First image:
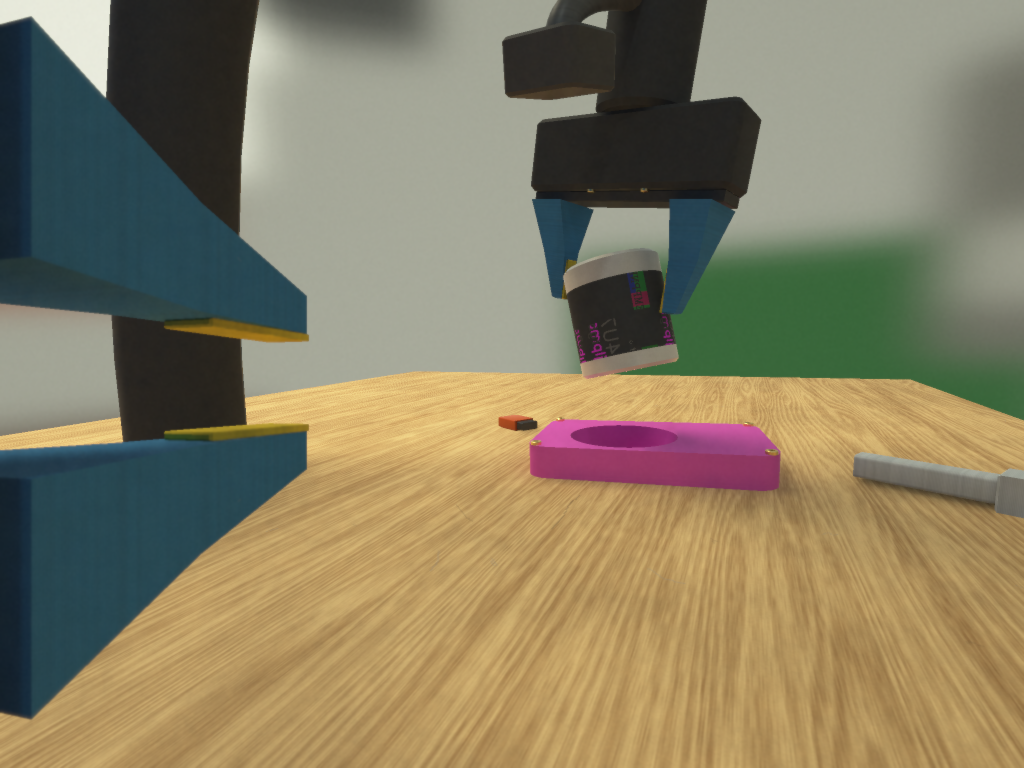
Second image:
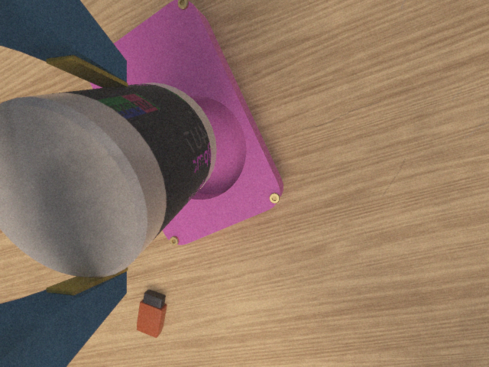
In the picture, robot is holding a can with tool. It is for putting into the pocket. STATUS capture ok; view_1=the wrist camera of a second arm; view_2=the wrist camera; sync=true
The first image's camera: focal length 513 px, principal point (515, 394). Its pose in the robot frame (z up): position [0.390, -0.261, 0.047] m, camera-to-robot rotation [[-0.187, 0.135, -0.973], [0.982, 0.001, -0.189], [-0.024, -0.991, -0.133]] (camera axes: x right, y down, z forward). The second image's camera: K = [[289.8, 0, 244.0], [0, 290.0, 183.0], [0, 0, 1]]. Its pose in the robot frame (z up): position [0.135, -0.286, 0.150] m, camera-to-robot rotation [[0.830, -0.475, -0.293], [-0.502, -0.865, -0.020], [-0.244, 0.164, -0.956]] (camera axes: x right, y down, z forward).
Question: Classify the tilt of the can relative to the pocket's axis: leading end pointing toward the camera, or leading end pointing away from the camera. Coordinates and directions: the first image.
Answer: toward
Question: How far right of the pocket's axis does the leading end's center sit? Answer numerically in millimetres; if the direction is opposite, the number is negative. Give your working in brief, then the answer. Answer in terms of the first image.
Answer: Leading end at (630, 370), pocket at (623, 435)
Gap along the axis ≈ 41.2 mm
Pushed straight in, it lands at (630, 436)
Its miss has a component of 7.0 px right
Scale that way ≈ 1.63 px/mm
Offset = 7.0 / 1.63 = 4.3 mm
Answer: 4.3
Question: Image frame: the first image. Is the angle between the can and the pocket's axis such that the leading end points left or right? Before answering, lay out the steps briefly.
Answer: Leading end at (630, 370)
50 mm back along its center line: (614, 290)
If it were straight, that would be at (630, 287)
The difference has a component of 16.3 px left
At about 1.68 px/mm, that's 16.3 / 1.68 = 9.7 mm
Its tail end leans asin(9.7 / 50) = 11° that way, so its leading end points right
Answer: right
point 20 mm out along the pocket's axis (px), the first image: (623, 404)
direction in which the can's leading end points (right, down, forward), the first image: [0.19, 0.98, 0.00]
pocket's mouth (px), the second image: (196, 149)
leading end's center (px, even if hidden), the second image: (162, 143)
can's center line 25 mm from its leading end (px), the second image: (133, 158)
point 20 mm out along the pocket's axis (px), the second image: (182, 151)
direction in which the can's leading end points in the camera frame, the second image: [0.22, -0.37, 0.90]
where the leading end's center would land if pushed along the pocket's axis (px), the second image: (195, 141)
